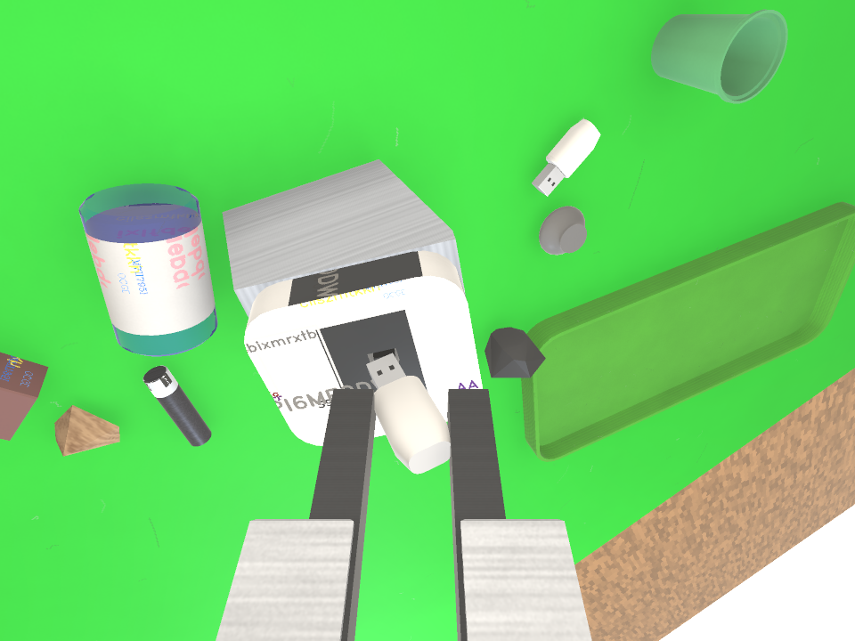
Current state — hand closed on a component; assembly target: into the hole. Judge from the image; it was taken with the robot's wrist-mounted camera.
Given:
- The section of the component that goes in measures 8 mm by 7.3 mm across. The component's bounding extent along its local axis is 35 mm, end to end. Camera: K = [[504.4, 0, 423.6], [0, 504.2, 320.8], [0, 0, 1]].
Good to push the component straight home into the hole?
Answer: Not yet. Tilt the component's tail end 16 degrees left and 3 degrees farther from the camera, pivoting on its leading end. Move the component 1 mm right and 5 mm farther from the camera. Then guide it straight in.
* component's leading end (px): (382, 367)
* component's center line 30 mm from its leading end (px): (422, 441)
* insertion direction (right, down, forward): [-0.11, -0.61, 0.79]
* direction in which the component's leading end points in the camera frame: [-0.38, -0.52, 0.76]
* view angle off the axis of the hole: 42 degrees
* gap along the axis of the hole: 8 mm
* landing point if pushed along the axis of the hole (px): (381, 348)
